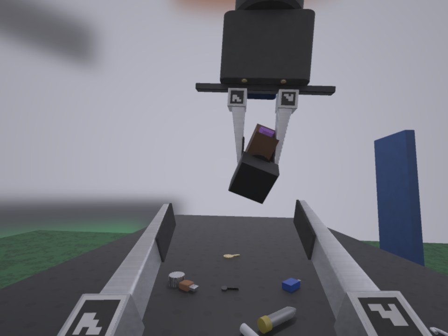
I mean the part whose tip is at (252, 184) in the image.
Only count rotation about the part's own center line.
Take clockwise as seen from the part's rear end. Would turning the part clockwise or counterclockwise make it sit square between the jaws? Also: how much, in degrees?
clockwise, 19°
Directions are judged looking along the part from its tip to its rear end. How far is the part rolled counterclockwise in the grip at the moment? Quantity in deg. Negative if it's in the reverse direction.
-19
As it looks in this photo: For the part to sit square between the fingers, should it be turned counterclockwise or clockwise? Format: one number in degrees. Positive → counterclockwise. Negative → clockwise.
+19
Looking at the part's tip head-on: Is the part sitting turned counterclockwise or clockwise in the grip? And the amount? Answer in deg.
clockwise, 19°
